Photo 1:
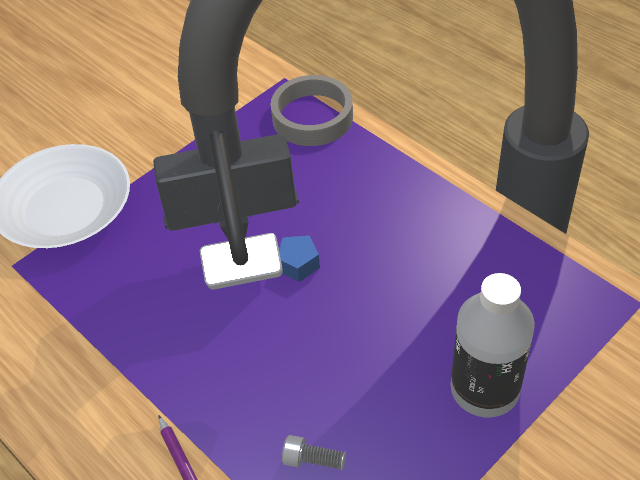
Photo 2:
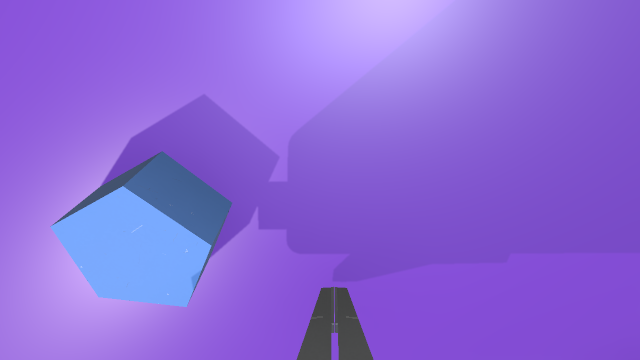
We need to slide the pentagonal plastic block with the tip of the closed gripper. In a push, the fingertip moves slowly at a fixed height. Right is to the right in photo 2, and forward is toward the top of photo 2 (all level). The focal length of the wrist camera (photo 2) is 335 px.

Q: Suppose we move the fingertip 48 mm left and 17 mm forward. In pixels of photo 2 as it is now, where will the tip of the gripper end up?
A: [192, 252]

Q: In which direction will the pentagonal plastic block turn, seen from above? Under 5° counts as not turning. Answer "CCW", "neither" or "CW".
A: CW
